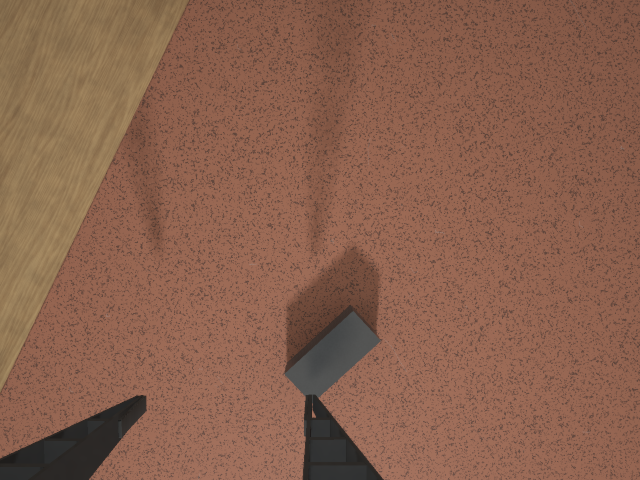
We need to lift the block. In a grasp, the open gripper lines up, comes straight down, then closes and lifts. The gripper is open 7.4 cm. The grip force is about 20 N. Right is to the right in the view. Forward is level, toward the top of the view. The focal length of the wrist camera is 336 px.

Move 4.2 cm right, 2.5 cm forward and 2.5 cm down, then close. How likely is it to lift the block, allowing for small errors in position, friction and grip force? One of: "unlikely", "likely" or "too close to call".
likely

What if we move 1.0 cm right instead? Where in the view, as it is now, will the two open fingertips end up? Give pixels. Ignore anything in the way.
(168, 402) and (327, 402)

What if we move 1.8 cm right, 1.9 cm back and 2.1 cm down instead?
(201, 418) and (341, 417)
